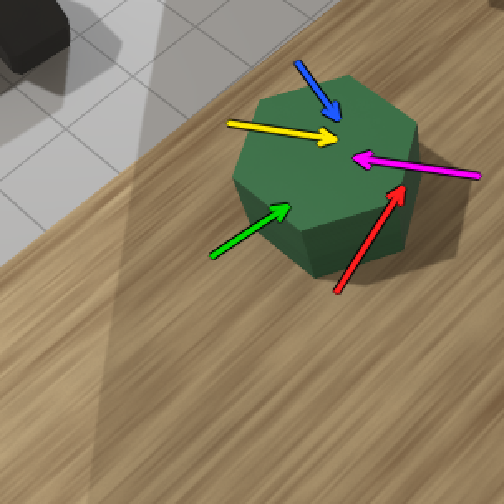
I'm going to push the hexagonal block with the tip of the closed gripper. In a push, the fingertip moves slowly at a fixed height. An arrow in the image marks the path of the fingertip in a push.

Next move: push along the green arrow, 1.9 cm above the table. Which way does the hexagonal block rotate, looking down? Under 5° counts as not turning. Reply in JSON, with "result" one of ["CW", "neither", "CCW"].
{"result": "neither"}
